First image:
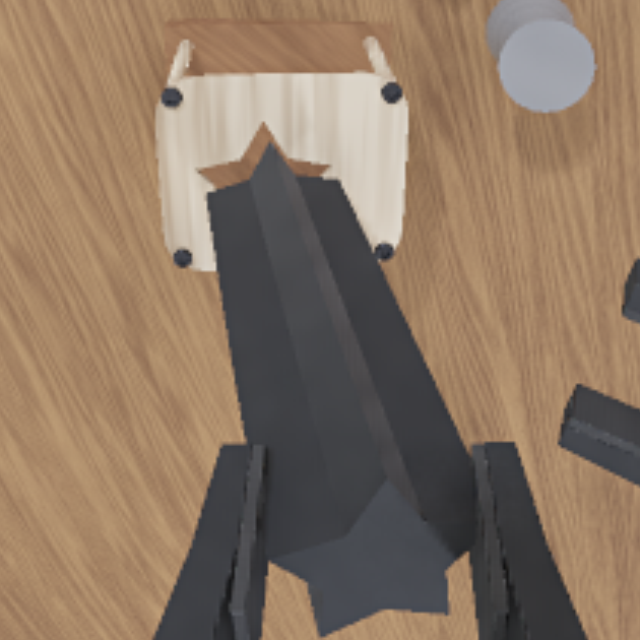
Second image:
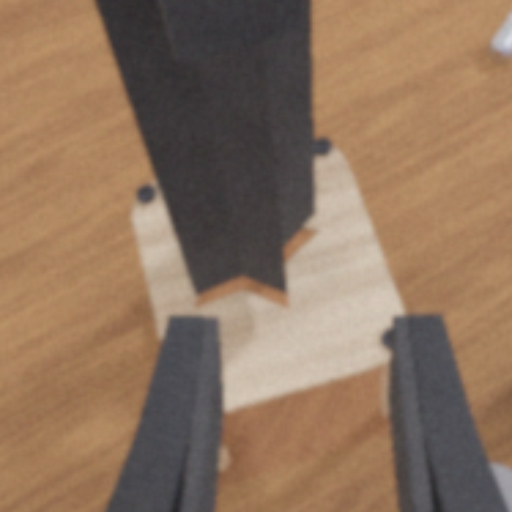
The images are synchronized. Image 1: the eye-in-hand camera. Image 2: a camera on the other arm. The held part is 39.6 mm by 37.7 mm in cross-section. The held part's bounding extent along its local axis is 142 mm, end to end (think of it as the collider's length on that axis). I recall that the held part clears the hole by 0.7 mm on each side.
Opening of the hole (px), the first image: (264, 188)
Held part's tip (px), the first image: (273, 205)
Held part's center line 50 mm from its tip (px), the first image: (299, 290)
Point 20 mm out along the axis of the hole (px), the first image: (265, 216)
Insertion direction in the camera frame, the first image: [-0.12, -0.56, 0.82]
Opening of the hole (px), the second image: (245, 251)
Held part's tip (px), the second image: (243, 237)
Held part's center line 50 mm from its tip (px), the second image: (226, 149)
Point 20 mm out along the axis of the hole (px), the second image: (237, 215)
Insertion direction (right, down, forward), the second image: [0.04, 0.52, 0.85]
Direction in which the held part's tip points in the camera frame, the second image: [0.01, 0.43, 0.90]
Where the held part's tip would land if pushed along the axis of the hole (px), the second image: (247, 258)
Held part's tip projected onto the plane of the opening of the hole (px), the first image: (273, 188)
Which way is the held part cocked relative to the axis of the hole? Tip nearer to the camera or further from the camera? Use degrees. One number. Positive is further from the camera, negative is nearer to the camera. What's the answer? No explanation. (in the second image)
6.3
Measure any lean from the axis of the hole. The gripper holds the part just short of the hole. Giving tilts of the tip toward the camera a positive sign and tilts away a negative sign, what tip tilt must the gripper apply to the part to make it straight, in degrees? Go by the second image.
+6.3°
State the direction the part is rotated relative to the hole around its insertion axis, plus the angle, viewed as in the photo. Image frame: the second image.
counterclockwise, 2.0°
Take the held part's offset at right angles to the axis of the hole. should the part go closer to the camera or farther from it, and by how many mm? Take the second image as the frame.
farther from the camera, 2.6 mm
